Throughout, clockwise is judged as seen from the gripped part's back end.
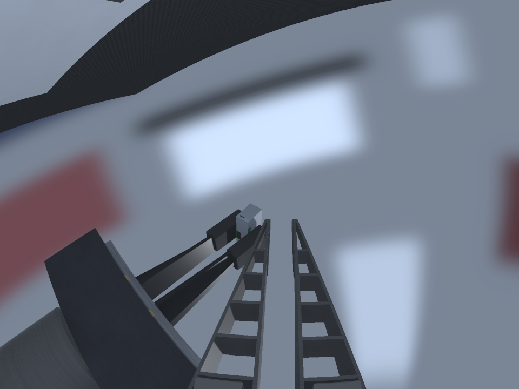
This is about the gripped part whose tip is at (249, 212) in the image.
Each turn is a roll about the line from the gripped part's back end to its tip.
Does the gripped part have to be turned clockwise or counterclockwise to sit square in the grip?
Counterclockwise
